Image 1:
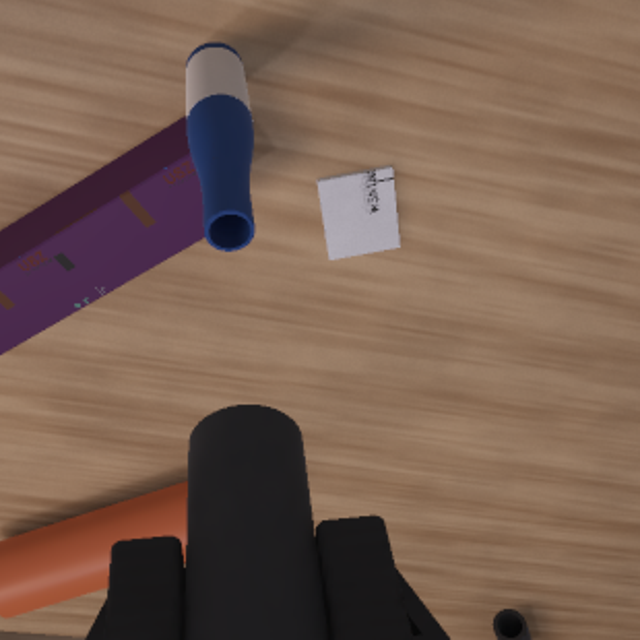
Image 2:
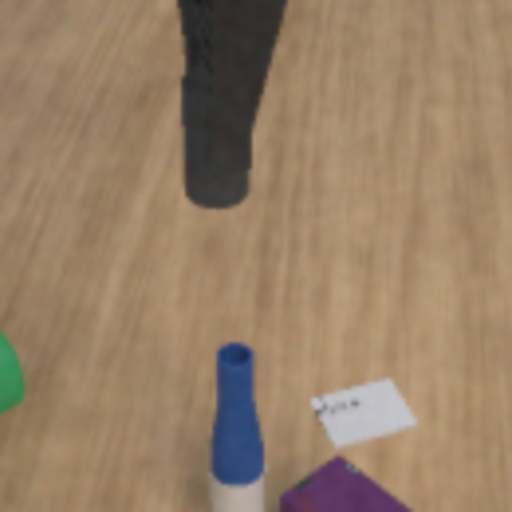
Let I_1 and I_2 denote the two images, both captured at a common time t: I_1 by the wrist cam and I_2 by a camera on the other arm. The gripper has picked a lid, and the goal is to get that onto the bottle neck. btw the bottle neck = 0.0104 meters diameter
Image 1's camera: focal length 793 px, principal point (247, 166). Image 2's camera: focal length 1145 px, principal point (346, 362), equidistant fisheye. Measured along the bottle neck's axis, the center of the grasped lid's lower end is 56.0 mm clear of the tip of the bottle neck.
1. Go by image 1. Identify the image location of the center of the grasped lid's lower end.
(245, 442)

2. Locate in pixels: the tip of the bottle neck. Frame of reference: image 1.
(229, 231)

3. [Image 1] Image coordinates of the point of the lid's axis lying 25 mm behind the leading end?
(255, 623)

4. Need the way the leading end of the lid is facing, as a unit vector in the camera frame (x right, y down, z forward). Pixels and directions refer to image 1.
[-0.05, -0.51, 0.86]

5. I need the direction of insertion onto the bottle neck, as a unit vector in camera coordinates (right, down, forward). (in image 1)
[-0.07, -0.51, 0.86]

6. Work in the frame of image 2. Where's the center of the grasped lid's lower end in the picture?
(217, 190)

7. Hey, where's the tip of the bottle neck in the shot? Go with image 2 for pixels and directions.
(235, 354)

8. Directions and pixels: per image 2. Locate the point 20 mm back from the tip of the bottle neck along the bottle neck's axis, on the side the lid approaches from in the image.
(234, 299)

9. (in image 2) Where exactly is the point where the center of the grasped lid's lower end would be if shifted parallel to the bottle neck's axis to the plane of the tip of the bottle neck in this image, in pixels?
(221, 358)

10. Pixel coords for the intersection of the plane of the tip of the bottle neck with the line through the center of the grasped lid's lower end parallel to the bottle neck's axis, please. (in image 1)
(225, 215)

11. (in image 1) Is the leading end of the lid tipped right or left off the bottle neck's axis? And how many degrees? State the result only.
right, 2°

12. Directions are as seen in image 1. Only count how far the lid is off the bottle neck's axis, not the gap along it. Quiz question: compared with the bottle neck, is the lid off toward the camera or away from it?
Toward it

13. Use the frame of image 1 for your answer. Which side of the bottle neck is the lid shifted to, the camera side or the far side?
The camera side, 4.0 mm.
